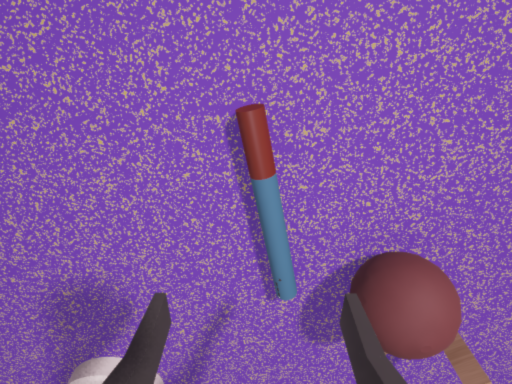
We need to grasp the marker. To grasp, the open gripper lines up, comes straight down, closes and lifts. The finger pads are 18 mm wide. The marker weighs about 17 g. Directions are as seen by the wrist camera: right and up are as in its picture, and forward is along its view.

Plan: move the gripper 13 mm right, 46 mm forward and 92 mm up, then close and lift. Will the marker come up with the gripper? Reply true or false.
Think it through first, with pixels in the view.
Open fingertips: (215, 113) and (342, 113)
Their height above the table: 3 mm
Way in: clear.
The fingers overlap it by 13 mm from their tips.
Width at the pads: 17 mm
Once gripped, the pads press on it head-on.
Weight: about 17 g
Center of mass: (271, 214), 65 mm horizontally from the middle of where it's gripped
The pads can hold that.
Answer: true
